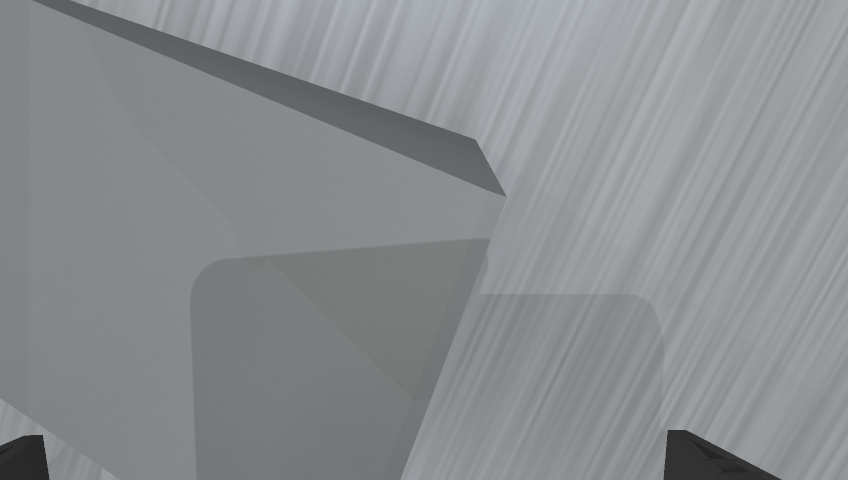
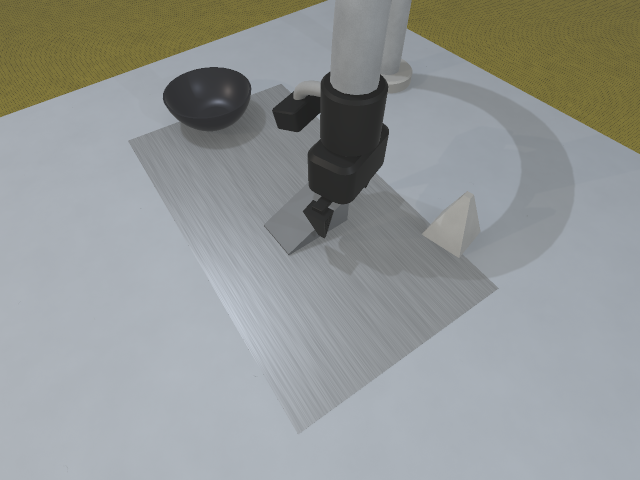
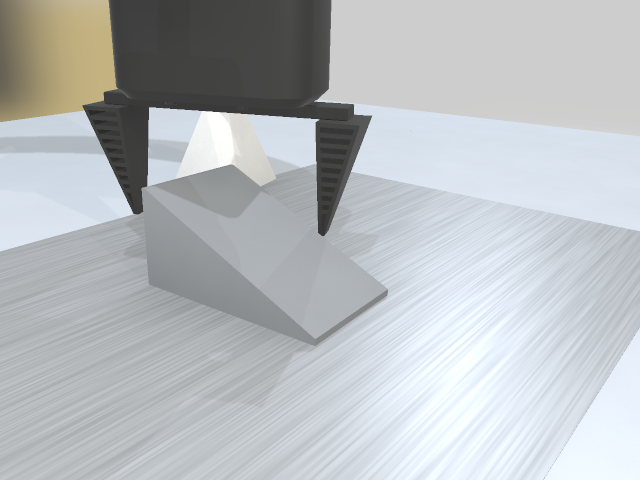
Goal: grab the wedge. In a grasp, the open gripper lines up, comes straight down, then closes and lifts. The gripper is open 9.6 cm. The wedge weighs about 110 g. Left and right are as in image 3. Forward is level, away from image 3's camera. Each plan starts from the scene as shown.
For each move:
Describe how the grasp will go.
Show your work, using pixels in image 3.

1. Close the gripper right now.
Open fingertips: [142, 212] and [320, 232]
Their height above the table: 1.7 cm
Way in: clear.
The fingers overlap it by 2.8 cm from their tips.
They meet a corner or a slope.
That's too steep for friction to hold.
Answer: It slips out as the fingers close.

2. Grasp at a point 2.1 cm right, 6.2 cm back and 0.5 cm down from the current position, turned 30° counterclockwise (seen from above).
Open fingertips: [137, 294] and [367, 274]
Their height above the table: 1.1 cm
Way in: clear.
The fingers overlap it by 1.6 cm from their tips.
They meet a corner or a slope.
That's too steep for friction to hold.
Answer: It slips out of the fingers as they lift.

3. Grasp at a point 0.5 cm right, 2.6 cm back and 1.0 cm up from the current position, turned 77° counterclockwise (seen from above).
Open fingertips: [159, 252] and [284, 195]
Their height above the table: 2.7 cm
Way in: clear.
The fingers overlap it by 1.3 cm from their tips.
Width at the pads: 5.7 cm
Once gripped, the pads press on it about 5° from head-on.
Weight: about 110 g
Center of mass: [243, 251], 1.1 cm horizontally from the middle of where it's gripped
The pads can hold that.
Answer: It's held firmly, and lifts cleanly.
